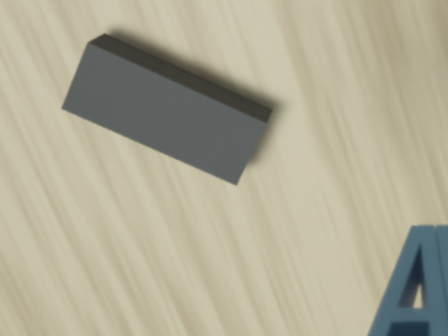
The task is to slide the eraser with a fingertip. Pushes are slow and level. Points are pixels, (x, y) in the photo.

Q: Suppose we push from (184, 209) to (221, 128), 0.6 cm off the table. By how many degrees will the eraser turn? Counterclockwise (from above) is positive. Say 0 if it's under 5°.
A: 29

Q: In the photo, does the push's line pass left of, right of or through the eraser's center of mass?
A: Right of it

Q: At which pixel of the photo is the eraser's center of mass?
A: (170, 109)
